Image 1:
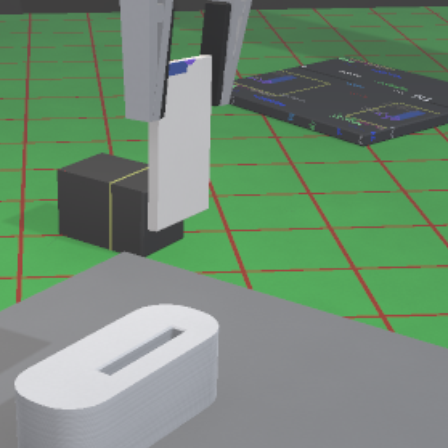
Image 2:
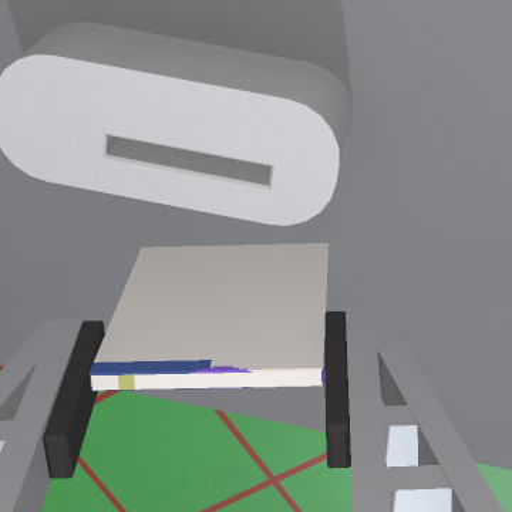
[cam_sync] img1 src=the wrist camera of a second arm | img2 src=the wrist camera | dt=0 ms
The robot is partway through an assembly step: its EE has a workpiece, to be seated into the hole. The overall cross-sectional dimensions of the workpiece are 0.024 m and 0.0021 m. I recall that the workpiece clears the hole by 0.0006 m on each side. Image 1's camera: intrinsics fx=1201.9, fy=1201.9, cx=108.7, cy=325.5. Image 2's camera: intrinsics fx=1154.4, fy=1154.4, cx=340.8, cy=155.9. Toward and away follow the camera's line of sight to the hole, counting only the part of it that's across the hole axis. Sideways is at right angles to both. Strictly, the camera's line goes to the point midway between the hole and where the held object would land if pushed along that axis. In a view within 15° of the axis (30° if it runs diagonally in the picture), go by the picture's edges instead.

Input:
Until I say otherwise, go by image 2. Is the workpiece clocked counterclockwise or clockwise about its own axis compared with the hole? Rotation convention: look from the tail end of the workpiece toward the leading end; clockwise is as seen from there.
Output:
Counterclockwise
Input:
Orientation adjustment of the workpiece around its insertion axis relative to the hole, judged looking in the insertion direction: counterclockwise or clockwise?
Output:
clockwise
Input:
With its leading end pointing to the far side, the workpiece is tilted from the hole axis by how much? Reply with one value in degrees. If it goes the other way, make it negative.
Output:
+7
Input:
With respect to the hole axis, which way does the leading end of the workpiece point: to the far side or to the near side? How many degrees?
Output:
Far side, 7 degrees
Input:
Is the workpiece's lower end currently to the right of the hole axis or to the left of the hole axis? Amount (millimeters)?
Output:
Right, 12 mm
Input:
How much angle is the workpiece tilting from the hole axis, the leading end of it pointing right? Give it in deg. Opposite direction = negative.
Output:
-4
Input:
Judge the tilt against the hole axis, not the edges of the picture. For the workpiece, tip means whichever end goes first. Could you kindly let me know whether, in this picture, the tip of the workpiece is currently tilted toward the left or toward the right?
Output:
The tip is tilted toward the left.
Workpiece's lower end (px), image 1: [179, 219]
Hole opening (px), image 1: [142, 349]
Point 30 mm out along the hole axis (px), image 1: [143, 211]
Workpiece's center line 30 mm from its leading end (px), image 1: [181, 70]
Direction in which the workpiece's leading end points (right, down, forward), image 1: [0.00, 0.95, 0.30]
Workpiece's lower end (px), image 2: [235, 252]
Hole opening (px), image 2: [187, 161]
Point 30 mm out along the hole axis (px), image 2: [125, 256]
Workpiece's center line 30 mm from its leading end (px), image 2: [208, 370]
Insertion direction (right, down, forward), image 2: [0.13, -0.39, 0.91]
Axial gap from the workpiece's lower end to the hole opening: 24 mm
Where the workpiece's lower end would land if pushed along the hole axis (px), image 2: [271, 174]
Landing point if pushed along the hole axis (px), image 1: [177, 327]
